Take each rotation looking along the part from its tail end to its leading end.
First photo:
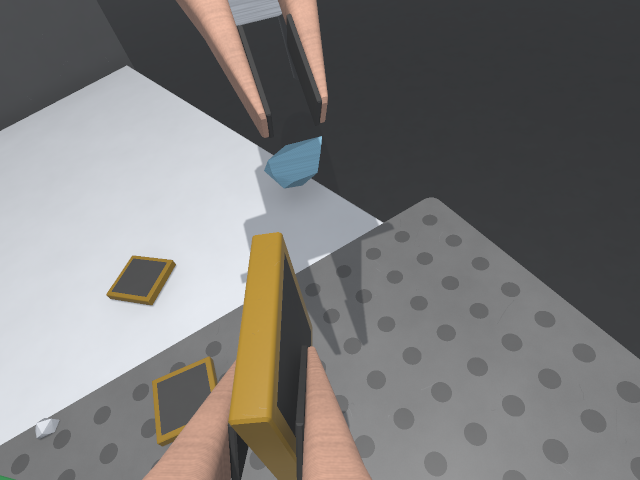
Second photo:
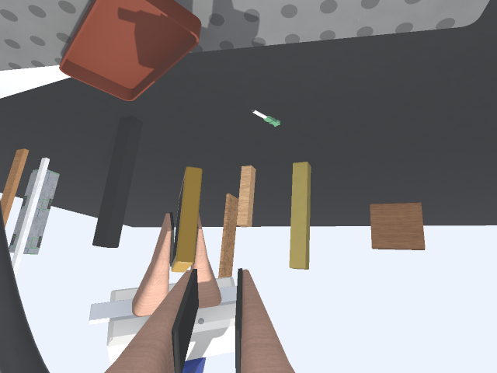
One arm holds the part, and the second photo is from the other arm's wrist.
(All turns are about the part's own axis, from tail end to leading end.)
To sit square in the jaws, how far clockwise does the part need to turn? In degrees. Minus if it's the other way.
9.1
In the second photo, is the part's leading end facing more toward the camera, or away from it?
toward
